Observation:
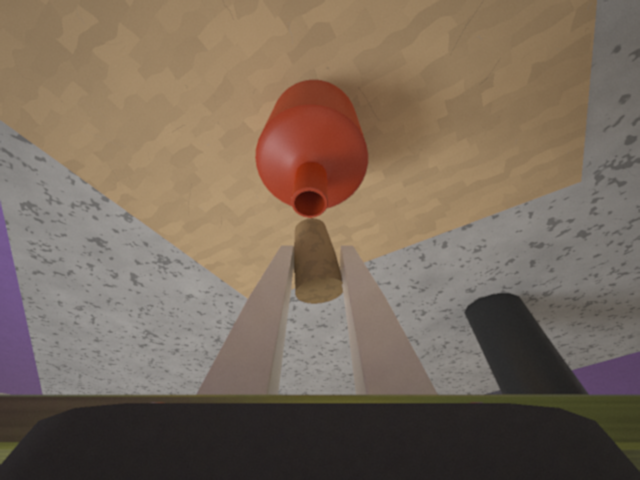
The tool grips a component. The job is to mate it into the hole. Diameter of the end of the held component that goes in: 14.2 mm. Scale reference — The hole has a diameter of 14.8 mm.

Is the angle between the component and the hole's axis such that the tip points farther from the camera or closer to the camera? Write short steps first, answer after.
Tip at [310, 229]
20 mm back along its center line: [317, 275]
If it were straight, that would be at [308, 272]
The difference has a component of 3.4 px farther from the camera
At about 2.05 px/mm, that's 3.4 / 2.05 = 1.7 mm
Its tail end leans asin(1.7 / 20) = 5° that way, so its tip points closer to the camera
Final answer: closer

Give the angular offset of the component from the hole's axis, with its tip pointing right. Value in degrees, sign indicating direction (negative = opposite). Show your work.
Tip at [310, 229]
20 mm back along its center line: [317, 275]
If it were straight, that would be at [308, 272]
The difference has a component of 9.6 px right
At about 3.21 px/mm, that's 9.6 / 3.21 = 3.0 mm
Its tail end leans asin(3.0 / 20) = 9° that way, so its tip points left
Final answer: -9

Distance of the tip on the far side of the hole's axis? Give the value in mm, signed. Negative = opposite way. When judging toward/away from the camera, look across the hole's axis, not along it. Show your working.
Tip at [310, 229], hole at [309, 203]
Gap along the axis ≈ 29.1 mm
Pushed straight in, it lands at [312, 187]
Its miss has a component of 16.4 px closer to the camera
Scale that way ≈ 1.8 px/mm
Offset = 16.4 / 1.8 = 9.1 mm
Final answer: -9.1

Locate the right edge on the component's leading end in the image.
[325, 228]

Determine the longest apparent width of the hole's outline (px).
31

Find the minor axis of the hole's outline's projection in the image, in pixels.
25

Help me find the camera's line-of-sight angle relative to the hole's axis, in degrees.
35

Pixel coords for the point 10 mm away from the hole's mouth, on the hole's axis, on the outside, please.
[308, 216]
